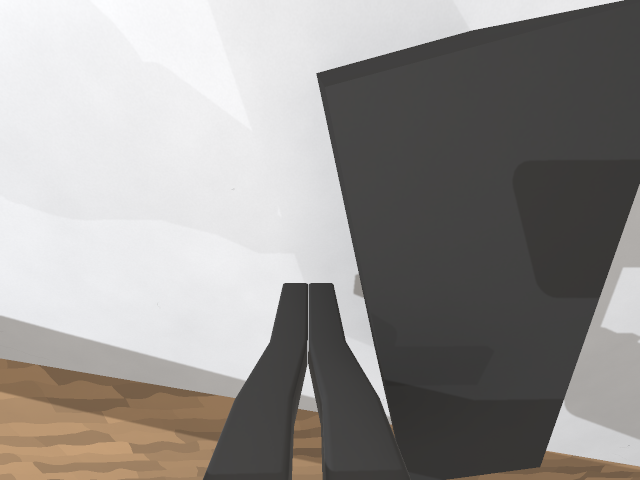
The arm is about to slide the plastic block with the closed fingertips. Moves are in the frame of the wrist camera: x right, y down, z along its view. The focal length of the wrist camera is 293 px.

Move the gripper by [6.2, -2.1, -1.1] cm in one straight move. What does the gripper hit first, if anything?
The plastic block

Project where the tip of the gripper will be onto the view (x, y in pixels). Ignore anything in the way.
[475, 243]
